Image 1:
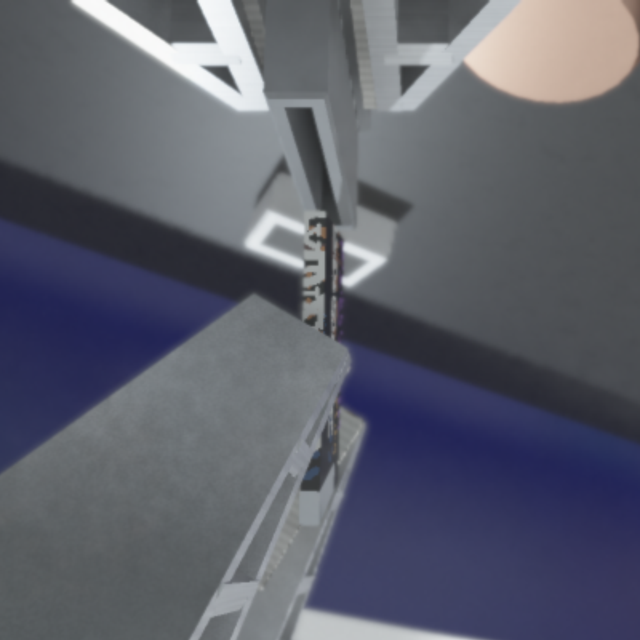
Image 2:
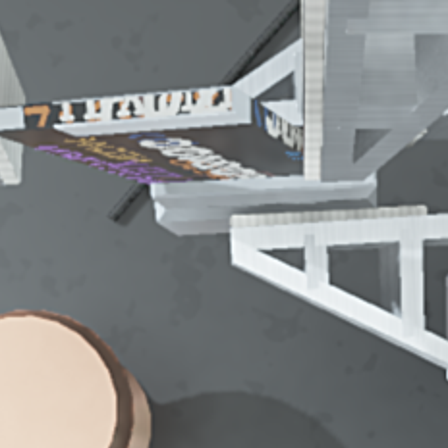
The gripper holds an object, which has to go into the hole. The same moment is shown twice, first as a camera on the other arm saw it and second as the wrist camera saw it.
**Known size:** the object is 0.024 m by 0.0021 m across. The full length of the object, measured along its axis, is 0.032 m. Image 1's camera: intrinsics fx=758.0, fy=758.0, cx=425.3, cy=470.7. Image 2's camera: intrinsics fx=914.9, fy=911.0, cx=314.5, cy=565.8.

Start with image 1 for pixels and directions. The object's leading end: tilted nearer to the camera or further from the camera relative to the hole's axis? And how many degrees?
18.8 degrees nearer

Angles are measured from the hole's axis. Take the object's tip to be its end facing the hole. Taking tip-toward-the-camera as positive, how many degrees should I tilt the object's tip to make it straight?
-18.8 degrees

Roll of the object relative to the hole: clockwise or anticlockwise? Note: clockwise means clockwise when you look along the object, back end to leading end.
Clockwise

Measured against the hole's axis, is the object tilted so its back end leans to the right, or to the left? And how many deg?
0.3 degrees right

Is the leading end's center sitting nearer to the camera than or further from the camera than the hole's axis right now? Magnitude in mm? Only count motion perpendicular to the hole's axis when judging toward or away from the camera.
2.5 mm further

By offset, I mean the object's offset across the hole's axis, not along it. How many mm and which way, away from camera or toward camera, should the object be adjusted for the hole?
2.5 mm toward the camera.
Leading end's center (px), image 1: [327, 225]
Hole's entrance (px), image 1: [317, 175]
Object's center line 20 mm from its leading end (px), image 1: [323, 401]
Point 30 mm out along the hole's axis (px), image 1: [310, 442]
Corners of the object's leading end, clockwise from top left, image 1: [304, 209], [325, 210], [344, 238], [328, 237]
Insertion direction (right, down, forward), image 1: [0.01, -0.99, 0.14]
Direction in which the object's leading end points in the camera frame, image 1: [0.05, -0.98, -0.19]
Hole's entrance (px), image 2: [262, 166]
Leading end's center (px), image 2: [239, 169]
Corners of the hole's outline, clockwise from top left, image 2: [162, 160], [361, 149], [362, 172], [164, 183]
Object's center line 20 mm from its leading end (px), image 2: [165, 137]
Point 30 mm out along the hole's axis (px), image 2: [255, 119]
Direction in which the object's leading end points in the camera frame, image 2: [0.29, -0.24, 0.93]
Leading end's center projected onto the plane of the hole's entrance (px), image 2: [241, 174]
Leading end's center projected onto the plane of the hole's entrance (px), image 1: [328, 187]

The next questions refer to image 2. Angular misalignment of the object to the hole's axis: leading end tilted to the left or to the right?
Right

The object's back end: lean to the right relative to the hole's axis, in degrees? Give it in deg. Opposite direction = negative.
-18.7
